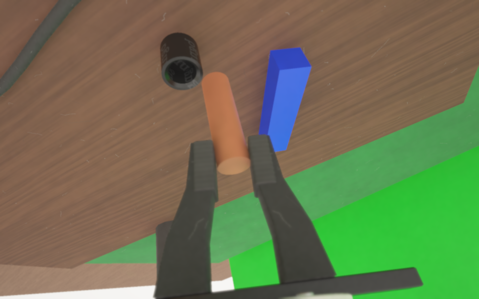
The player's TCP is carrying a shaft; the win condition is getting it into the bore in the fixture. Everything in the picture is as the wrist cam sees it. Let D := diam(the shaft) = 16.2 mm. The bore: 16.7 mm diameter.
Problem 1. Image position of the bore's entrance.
(182, 74)
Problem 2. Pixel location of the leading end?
(215, 83)
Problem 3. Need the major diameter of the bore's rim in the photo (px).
29
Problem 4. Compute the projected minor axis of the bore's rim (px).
23
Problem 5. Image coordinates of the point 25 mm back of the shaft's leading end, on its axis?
(222, 114)
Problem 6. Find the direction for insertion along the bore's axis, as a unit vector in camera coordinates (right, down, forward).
[-0.21, -0.80, 0.56]
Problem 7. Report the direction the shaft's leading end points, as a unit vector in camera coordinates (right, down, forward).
[-0.21, -0.82, 0.54]
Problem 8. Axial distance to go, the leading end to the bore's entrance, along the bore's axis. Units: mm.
6.5 mm
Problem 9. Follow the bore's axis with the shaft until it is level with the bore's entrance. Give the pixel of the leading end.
(213, 76)
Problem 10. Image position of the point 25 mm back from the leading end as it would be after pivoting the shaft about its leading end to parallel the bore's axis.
(222, 113)
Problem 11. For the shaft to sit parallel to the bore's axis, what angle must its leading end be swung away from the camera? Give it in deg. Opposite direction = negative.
2
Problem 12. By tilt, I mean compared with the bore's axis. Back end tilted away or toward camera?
away
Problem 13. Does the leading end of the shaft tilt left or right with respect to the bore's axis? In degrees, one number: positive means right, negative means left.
0
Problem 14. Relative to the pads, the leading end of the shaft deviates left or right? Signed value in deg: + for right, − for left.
-6
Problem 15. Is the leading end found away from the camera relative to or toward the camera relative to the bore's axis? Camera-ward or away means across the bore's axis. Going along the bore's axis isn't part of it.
away
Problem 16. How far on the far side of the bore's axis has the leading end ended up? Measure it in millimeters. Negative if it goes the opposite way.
4.5
